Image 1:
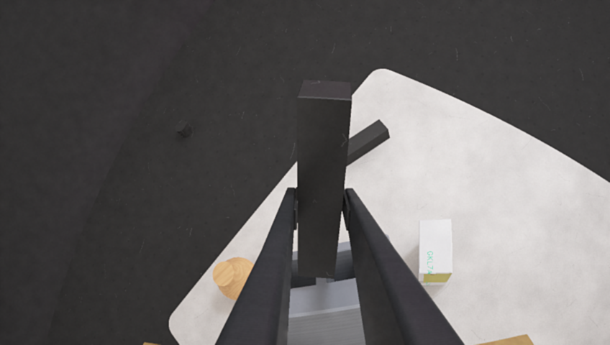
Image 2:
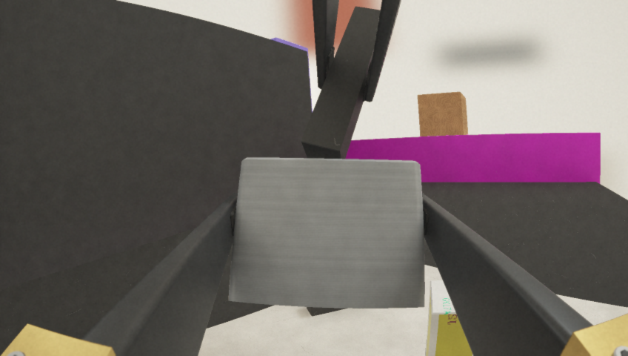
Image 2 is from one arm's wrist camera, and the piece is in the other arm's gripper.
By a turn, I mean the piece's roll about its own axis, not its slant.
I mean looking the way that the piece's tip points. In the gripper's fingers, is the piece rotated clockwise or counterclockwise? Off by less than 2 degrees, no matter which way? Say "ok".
clockwise
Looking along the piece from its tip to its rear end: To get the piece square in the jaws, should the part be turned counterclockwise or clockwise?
clockwise
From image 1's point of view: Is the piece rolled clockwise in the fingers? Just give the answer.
yes
